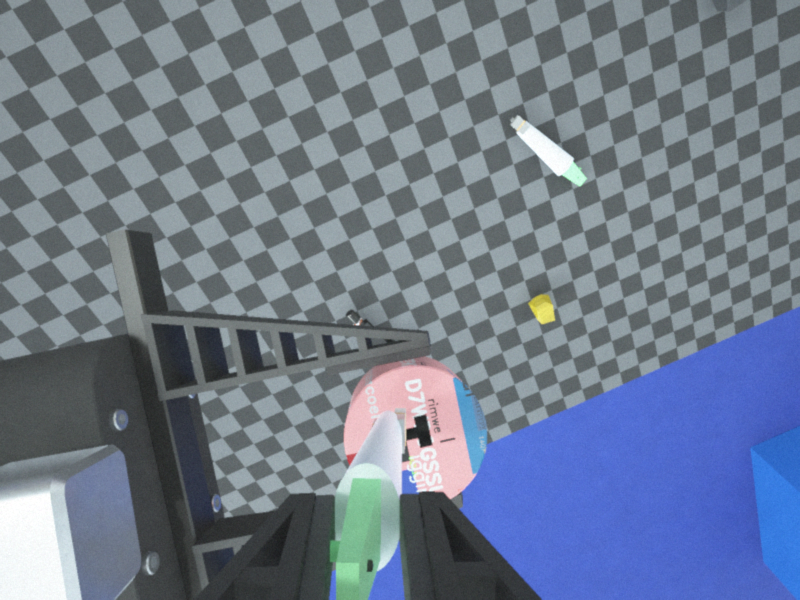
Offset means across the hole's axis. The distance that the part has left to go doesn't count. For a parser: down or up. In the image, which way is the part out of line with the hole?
up
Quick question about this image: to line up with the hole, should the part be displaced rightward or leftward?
It should be displaced rightward.
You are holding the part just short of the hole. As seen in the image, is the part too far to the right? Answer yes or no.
No
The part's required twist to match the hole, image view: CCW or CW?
CCW
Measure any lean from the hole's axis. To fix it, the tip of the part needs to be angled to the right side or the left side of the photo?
It needs to be angled to the left side.
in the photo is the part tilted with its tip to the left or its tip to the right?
right
